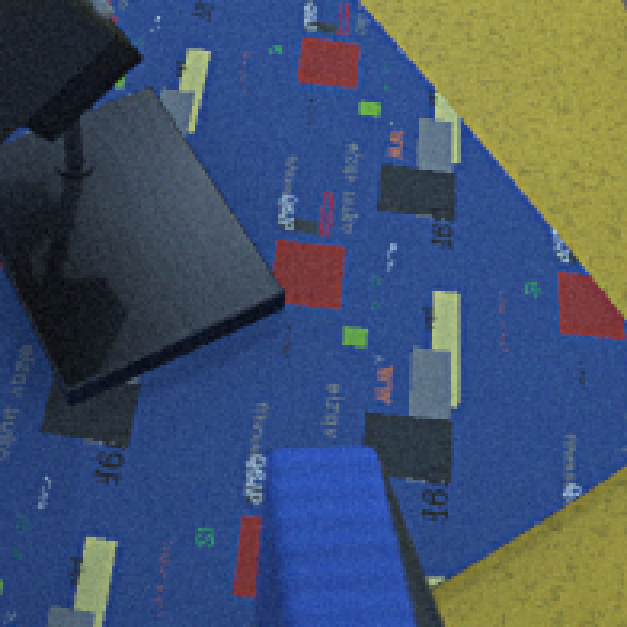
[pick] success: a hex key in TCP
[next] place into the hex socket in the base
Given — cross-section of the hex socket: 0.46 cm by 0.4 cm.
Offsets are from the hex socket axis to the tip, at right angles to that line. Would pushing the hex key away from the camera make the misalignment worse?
No
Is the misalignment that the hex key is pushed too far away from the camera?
No
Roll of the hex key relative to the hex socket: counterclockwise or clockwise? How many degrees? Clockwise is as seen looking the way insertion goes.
Unclear from this view: somewhere between 30.0 degrees clockwise and 21.0 degrees counterclockwise. I'd look again from closer, or from another side.
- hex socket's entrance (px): (75, 160)
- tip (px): (75, 161)
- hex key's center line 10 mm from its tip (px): (71, 128)
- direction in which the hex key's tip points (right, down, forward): [-0.07, 0.60, 0.80]
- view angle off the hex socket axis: 38.8 degrees
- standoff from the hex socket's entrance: 0.001 m
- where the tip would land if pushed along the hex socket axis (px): (76, 165)
